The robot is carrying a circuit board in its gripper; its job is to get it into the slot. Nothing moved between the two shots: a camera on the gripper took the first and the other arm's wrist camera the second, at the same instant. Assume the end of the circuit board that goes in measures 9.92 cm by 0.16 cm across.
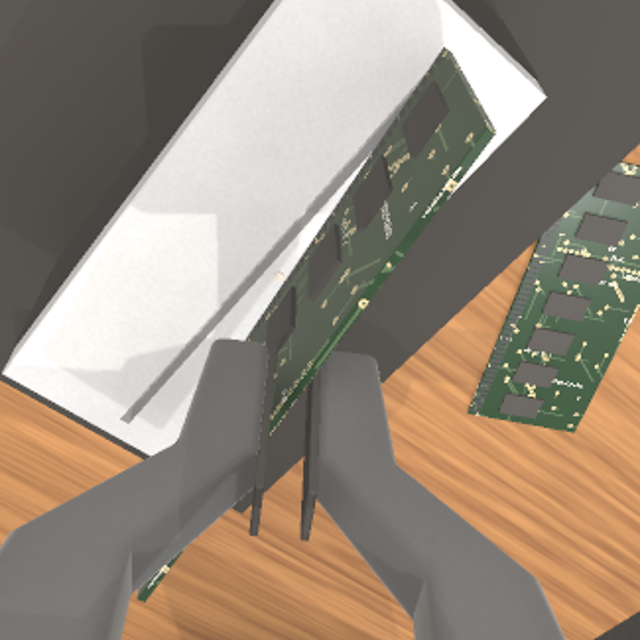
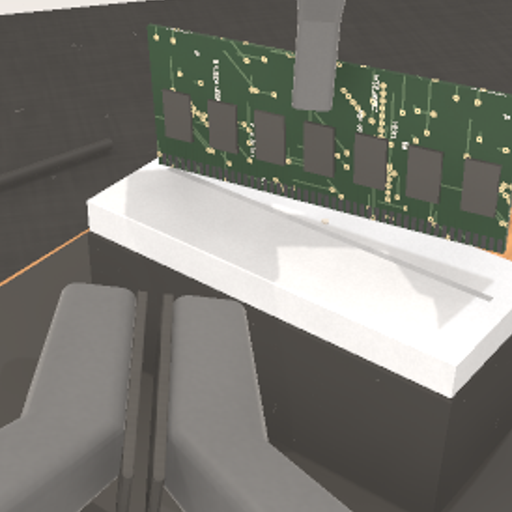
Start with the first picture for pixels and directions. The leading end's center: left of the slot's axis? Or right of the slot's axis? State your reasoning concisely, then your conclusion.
Leading end at [290, 280], slot at [263, 265]
Gap along the axis ≈ 3.8 mm
Pushed straight in, it lands at [290, 270]
Its miss has a component of 27.9 px right
Scale that way ≈ 5.26 px/mm
Offset = 27.9 / 5.26 = 5.3 mm
So: Right
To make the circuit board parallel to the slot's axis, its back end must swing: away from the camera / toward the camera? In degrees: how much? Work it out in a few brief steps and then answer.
If it were straight, the circuit board would be seen about 30° from end-on
It's seen about 28° from end-on
Its back end leans 30 - 28 = 2° toward the camera, so its leading end points away from the camera
So: Away, 2°
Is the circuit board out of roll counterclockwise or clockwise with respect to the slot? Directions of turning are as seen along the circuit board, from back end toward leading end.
Counterclockwise
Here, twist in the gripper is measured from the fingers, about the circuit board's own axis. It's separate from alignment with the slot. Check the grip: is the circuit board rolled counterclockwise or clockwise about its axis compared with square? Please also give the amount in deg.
Clockwise, 25°
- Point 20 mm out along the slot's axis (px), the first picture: [256, 322]
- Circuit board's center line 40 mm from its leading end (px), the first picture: [286, 404]
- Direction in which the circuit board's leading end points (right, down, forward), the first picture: [-0.03, -0.56, 0.83]
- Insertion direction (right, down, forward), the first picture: [-0.01, -0.59, 0.81]
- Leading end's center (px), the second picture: [319, 204]
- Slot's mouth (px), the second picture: [316, 228]
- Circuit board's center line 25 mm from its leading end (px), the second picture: [320, 117]
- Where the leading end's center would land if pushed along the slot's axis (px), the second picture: [318, 217]
